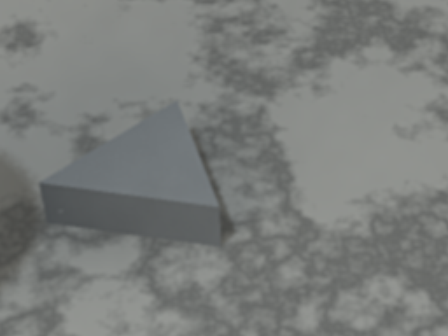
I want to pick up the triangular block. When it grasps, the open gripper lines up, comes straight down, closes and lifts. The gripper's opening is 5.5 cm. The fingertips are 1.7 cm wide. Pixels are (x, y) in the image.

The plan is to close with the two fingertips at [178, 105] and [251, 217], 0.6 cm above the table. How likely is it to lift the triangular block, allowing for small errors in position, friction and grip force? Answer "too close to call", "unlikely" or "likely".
too close to call
